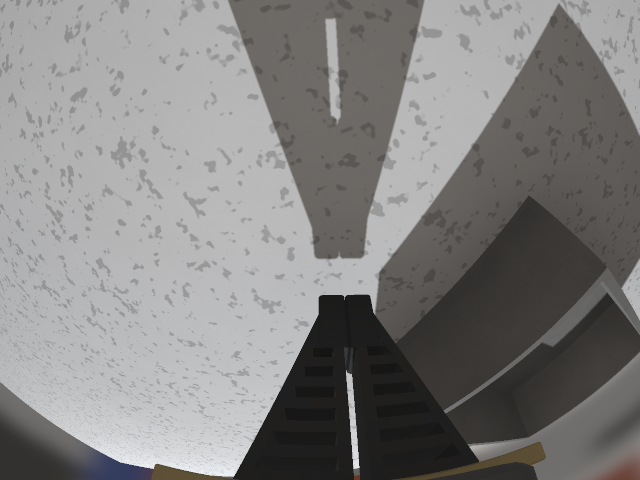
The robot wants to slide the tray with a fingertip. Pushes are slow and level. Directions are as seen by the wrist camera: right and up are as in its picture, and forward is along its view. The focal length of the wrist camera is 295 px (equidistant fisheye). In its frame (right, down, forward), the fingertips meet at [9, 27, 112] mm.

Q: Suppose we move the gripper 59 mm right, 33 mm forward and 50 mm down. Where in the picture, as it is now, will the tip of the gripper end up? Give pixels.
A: [440, 376]

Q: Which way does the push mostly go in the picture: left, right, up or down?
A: right

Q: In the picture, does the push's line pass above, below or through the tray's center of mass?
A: Below it

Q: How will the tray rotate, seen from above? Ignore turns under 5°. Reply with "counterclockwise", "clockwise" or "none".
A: counterclockwise

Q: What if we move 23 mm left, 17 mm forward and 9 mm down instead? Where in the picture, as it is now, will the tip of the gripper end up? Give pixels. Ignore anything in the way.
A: [288, 321]

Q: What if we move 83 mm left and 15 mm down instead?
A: [154, 334]

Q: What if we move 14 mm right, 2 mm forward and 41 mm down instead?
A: [372, 397]

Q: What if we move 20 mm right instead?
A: [393, 308]

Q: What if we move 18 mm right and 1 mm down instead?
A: [388, 311]

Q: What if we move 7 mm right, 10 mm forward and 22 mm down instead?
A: [356, 352]

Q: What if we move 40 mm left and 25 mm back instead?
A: [220, 326]
